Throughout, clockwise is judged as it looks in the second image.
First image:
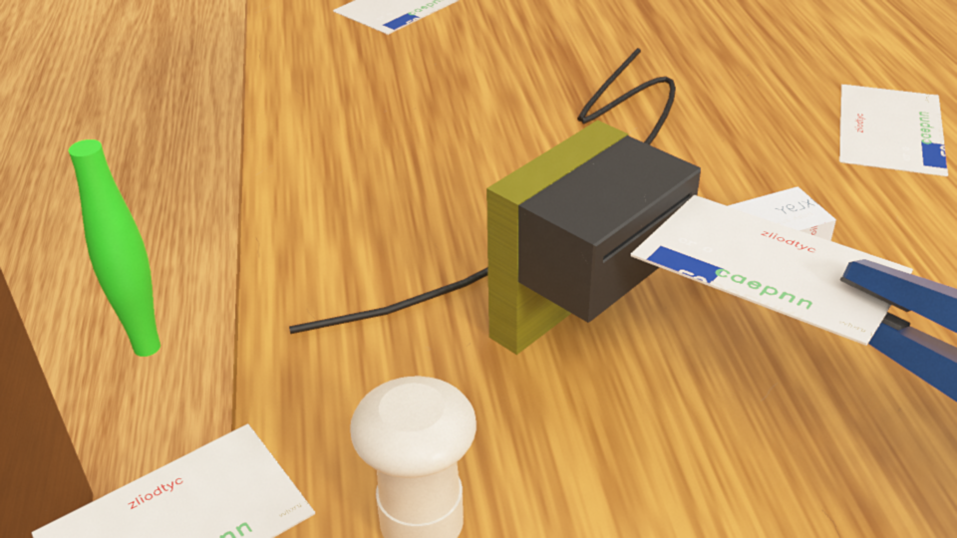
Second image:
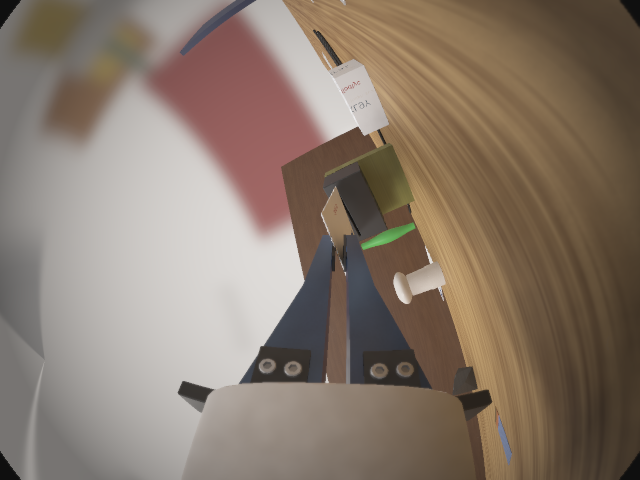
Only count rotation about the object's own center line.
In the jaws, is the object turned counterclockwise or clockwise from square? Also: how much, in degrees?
21° counterclockwise
